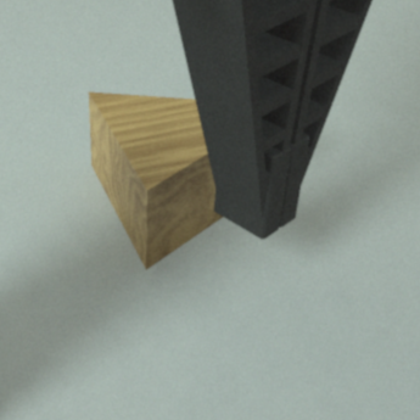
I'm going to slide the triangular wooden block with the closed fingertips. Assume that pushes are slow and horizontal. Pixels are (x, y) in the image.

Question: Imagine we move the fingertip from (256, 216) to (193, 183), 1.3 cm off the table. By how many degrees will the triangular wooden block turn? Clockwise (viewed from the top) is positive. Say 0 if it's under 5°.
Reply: 0
